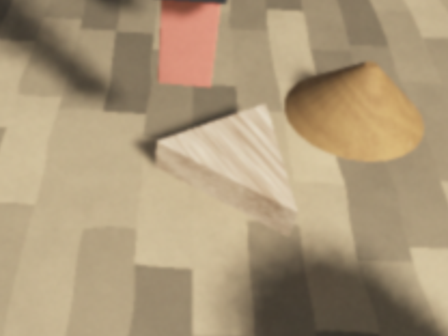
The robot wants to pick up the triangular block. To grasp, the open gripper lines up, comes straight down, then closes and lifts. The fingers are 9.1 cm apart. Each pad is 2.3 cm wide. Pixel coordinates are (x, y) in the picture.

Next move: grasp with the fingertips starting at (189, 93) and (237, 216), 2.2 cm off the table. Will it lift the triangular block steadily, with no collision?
No
